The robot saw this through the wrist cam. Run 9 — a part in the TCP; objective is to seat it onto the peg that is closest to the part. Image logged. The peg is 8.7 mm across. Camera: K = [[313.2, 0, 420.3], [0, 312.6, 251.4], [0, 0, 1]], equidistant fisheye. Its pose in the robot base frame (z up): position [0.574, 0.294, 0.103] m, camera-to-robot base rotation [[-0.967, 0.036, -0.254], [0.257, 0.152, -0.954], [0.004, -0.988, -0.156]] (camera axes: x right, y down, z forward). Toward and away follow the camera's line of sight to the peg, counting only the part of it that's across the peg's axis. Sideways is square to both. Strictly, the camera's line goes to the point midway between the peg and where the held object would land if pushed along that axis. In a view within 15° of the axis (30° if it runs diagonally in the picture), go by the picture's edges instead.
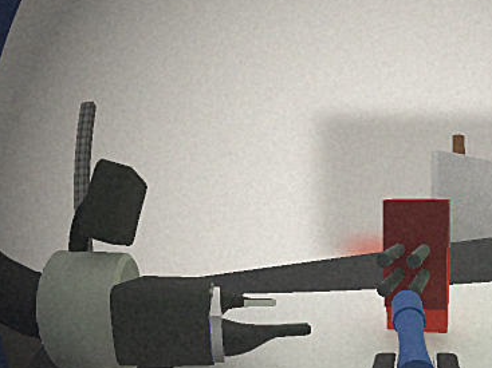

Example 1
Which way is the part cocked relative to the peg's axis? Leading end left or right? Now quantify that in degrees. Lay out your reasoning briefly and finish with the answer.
Leading end at (406, 303)
50 mm back along its center line: (413, 351)
If it were straight, that would be at (381, 344)
The difference has a component of 30.6 px right
At about 2.63 px/mm, that's 30.6 / 2.63 = 11.6 mm
Its tail end leans asin(11.6 / 50) = 13° that way, so its leading end points left
Final answer: 13 degrees left
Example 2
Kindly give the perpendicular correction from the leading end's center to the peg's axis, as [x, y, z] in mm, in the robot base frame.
[0.3, -0.1, 0.0]
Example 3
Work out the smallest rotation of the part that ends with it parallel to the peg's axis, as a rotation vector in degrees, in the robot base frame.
[3, -1, -14]
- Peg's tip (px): (413, 292)
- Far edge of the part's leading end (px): (399, 315)
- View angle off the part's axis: 22 degrees
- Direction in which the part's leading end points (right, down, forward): [-0.09, -0.21, 0.97]
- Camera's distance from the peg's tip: 18.6 cm
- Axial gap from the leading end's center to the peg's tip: 21.5 mm
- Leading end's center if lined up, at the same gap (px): (406, 303)
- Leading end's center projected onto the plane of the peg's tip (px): (413, 292)
